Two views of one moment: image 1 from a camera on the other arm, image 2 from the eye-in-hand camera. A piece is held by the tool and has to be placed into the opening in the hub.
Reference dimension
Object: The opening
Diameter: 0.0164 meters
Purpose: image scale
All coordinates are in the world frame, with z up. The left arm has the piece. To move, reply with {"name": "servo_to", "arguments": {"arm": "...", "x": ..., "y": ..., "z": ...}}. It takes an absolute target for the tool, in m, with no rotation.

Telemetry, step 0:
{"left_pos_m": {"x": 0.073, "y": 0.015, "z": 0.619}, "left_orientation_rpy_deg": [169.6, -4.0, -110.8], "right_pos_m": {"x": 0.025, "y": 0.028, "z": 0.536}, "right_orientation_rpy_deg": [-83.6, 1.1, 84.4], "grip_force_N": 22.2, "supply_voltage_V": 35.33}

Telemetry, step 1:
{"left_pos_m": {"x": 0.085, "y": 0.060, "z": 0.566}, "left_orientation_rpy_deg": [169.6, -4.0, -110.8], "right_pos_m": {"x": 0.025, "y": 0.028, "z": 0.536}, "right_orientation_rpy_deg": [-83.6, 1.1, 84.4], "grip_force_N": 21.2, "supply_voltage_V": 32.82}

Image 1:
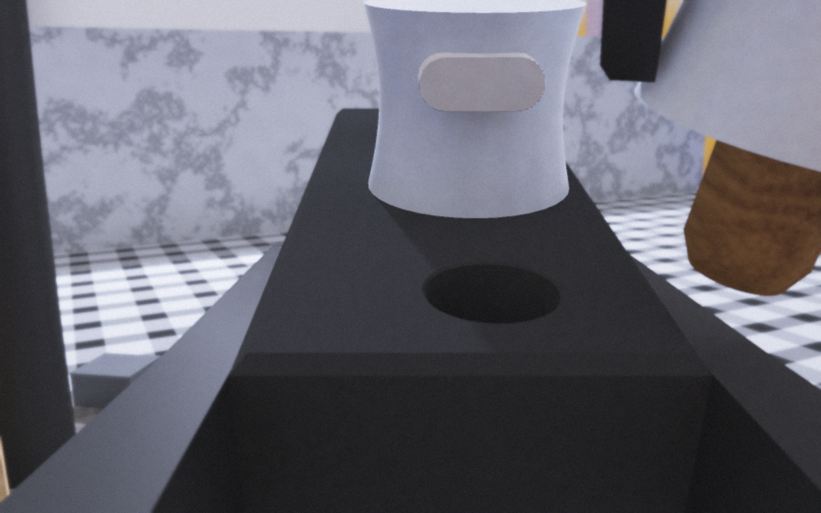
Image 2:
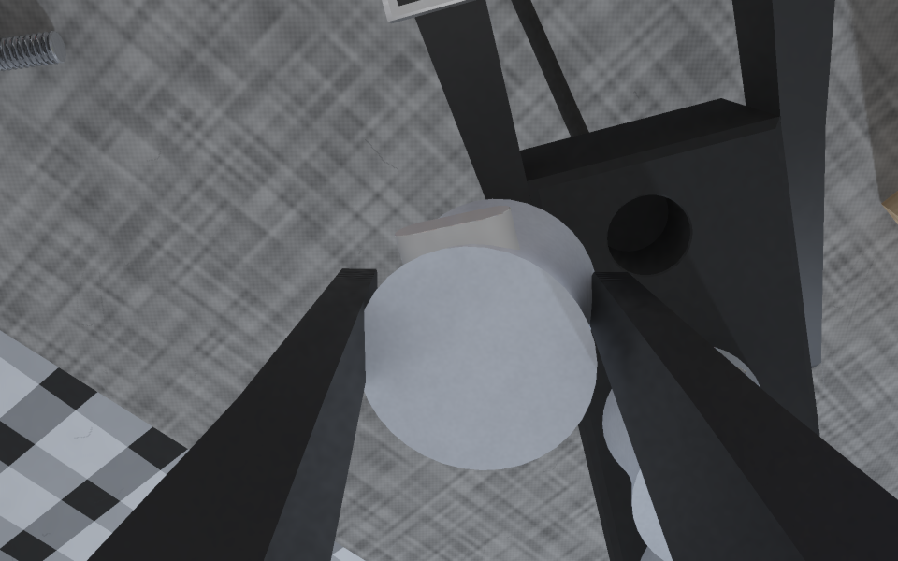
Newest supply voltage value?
32.82 V
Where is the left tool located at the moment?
{"x": 0.085, "y": 0.060, "z": 0.566}
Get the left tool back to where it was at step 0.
{"name": "servo_to", "arguments": {"arm": "left", "x": 0.073, "y": 0.015, "z": 0.619}}
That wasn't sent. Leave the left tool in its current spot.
{"name": "servo_to", "arguments": {"arm": "left", "x": 0.085, "y": 0.060, "z": 0.566}}
